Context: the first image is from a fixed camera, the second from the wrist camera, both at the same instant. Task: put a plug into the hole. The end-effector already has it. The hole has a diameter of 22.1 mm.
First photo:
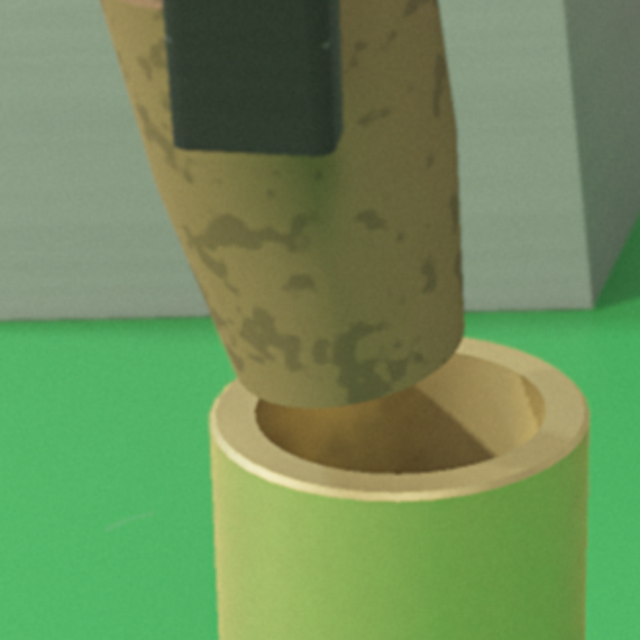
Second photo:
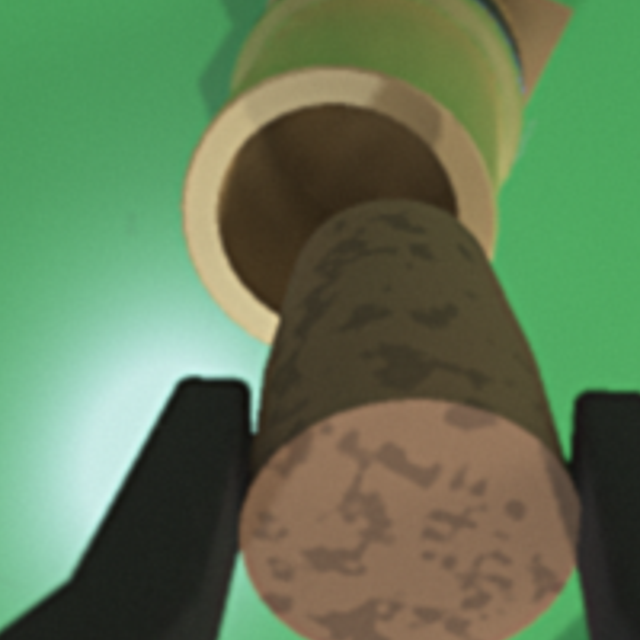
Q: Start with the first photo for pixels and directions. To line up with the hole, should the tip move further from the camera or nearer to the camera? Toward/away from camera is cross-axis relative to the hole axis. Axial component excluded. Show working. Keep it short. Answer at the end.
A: The first photo: tip at (349, 344), hole at (401, 408)
The second photo: tip at (392, 287), hole at (337, 221)
Let g be the gap along the axis, d the offset away from the first photo's camera, and s the offset to the right in the first photo
s ≈ -3.7 mm
In the first photo it looks 4.7 mm out along the axis: 0.9 g + 0.43 d = 4.7
In the second photo it looks 6.3 mm across the axis (right is positive): -0.9 d - 0.44 s = 6.3
Solving: g = 7.7 mm, d = -5.2 mm
Answer: further
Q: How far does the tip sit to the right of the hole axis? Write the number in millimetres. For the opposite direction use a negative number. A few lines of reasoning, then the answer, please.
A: Tip at (349, 344), hole at (401, 408)
Gap along the axis ≈ 7.7 mm
Pushed straight in, it lands at (351, 439)
Its miss has a component of 49.8 px to the left
Scale that way ≈ 13.44 px/mm
Offset = 49.8 / 13.44 = 3.7 mm
Answer: -3.7
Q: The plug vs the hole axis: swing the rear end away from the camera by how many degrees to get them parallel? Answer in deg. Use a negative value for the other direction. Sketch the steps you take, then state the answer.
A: If it were straight, the plug would be seen about 66° from end-on
It's seen about 61° from end-on
Its rear end leans 66 - 61 = 5° nearer to the camera, so its tip points further from the camera
Answer: 5
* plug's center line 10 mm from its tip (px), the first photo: (323, 224)
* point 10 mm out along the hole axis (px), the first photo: (399, 287)
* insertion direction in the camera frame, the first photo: [-0.03, 0.92, 0.40]
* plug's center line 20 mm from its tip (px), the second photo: (402, 430)
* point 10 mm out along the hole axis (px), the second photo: (323, 262)
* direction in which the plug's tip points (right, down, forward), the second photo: [-0.01, -0.48, 0.88]
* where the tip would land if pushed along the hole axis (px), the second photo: (399, 254)
